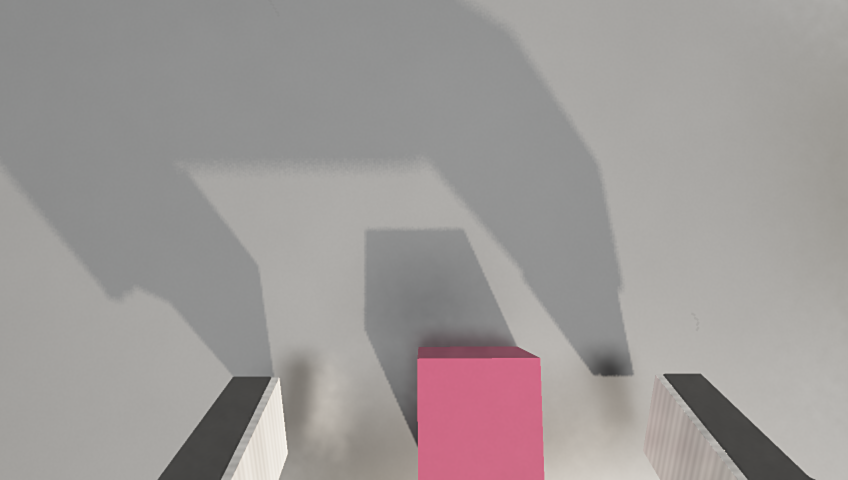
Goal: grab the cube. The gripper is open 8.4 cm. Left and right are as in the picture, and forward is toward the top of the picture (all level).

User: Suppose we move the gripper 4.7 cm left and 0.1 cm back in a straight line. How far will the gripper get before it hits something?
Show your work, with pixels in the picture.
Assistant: Path of the gripper's tip: (466, 414) to (262, 417)
Height above the table: 1.7 cm to 1.7 cm
After 2.8 cm, a finger hits the cube at (528, 452).
Answer: About 2.8 cm
